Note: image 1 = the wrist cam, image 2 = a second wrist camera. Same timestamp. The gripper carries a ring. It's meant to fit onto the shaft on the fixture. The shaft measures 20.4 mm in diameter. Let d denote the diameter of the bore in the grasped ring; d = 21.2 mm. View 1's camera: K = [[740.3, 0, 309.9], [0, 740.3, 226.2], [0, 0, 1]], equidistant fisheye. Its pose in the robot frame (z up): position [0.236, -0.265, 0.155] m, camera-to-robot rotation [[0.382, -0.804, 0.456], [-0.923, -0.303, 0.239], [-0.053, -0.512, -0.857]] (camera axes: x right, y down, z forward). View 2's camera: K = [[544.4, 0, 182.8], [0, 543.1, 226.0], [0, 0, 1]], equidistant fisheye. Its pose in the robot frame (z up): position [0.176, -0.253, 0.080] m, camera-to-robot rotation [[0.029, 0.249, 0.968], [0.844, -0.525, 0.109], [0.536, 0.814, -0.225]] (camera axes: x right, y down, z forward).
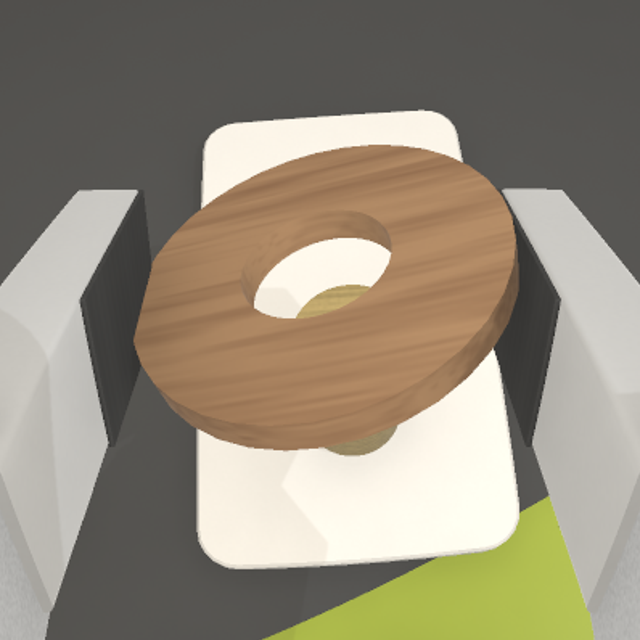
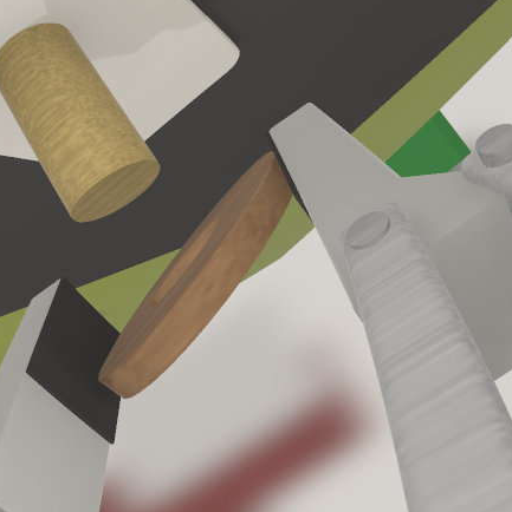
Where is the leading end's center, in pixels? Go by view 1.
[325, 288]

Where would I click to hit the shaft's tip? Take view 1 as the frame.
[352, 340]

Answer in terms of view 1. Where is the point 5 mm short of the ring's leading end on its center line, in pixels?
[315, 262]

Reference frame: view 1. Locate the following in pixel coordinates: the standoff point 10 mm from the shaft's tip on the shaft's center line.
[352, 315]

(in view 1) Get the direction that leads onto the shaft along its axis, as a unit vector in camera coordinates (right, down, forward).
[0.05, 0.51, 0.86]

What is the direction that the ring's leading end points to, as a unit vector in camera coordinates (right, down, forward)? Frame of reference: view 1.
[0.29, 0.76, 0.59]

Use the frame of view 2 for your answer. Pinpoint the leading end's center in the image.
[183, 263]

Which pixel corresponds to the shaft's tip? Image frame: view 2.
[116, 192]

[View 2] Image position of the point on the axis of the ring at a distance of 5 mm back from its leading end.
[204, 279]

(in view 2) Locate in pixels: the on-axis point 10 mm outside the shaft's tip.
[142, 233]

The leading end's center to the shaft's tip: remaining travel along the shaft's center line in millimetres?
19.5 mm

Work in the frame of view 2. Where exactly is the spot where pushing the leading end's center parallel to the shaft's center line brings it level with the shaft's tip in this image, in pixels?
[129, 181]

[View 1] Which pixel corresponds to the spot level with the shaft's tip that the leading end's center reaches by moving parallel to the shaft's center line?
[329, 341]

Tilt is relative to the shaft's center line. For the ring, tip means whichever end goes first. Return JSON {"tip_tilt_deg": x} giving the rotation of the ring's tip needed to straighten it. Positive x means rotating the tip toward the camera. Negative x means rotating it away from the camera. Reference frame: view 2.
{"tip_tilt_deg": -15}

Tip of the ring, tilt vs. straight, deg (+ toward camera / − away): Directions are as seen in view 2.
15°

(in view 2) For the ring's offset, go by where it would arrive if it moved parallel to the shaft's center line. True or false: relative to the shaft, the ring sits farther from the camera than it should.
False

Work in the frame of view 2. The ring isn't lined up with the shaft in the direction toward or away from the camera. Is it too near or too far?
Too near

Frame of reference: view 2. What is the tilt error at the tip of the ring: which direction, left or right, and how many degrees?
Left, 20°

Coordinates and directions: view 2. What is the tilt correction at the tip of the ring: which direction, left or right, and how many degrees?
Right, 20°

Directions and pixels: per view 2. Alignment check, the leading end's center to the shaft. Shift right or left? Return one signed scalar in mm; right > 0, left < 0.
-3.4

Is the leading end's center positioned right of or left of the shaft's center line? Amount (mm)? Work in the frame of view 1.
Left, 3.6 mm

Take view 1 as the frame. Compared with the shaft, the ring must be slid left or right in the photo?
Right

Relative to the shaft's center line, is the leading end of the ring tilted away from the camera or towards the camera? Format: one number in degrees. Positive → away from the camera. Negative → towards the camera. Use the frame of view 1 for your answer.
-21
